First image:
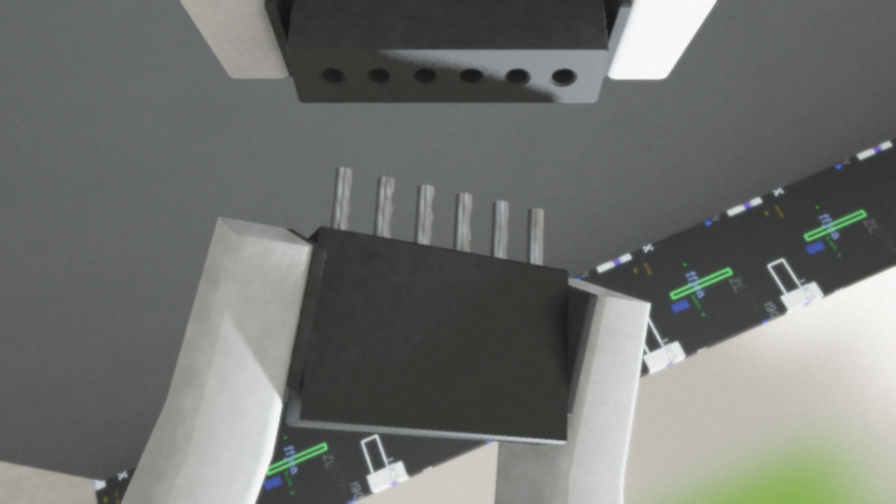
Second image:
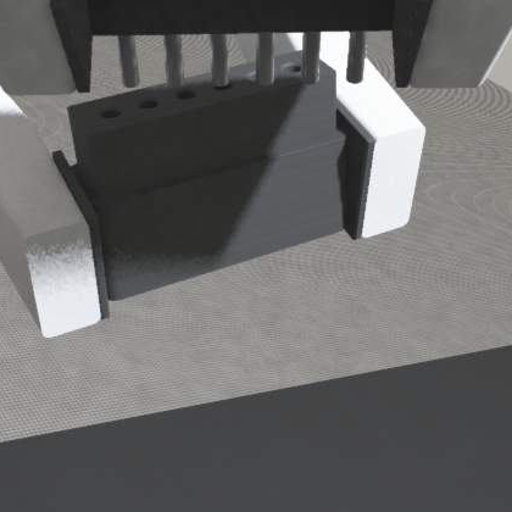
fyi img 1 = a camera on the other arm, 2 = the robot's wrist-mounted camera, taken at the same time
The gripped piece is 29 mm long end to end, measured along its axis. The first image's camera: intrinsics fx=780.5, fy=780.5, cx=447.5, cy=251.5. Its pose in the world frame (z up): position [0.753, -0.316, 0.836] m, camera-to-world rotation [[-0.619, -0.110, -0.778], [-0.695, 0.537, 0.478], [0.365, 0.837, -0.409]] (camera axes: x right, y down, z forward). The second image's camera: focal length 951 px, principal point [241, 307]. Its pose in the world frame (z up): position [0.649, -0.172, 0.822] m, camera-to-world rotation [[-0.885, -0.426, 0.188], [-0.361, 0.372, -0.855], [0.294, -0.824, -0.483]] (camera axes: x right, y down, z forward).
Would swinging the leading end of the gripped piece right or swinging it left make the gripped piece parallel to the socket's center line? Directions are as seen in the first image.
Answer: left
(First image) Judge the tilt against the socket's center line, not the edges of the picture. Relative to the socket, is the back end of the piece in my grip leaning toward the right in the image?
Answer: No
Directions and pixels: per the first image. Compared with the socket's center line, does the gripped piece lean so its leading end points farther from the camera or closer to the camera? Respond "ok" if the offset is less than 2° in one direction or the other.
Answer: closer
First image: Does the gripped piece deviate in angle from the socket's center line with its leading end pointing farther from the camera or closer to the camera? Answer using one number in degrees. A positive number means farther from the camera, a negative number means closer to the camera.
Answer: -11
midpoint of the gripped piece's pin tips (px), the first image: [445, 191]
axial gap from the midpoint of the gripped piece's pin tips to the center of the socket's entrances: 6.5 mm
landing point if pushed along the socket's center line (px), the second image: [245, 132]
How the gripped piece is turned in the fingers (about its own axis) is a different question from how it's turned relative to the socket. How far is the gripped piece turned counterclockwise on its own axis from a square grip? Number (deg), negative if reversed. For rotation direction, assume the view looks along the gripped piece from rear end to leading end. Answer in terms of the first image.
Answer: 0
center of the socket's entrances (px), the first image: [447, 77]
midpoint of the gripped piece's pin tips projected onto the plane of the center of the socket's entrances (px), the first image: [445, 147]
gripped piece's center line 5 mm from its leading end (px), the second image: [242, 42]
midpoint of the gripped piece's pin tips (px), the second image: [242, 80]
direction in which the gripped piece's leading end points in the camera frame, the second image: [0.01, 0.65, 0.76]
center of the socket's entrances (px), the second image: [204, 89]
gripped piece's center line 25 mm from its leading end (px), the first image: [433, 400]
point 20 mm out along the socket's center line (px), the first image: [447, 237]
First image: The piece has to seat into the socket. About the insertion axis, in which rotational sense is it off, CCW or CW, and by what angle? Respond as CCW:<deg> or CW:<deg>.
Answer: CW:25
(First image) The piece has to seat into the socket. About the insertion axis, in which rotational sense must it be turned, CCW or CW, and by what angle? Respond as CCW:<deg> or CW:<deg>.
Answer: CCW:25
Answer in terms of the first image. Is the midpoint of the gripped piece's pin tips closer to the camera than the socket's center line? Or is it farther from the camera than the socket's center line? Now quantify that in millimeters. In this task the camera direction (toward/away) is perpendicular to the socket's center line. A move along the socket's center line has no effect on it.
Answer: farther, 13.2 mm
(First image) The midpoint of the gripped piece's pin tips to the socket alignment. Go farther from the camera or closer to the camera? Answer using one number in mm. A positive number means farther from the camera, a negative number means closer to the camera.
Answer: -13.2
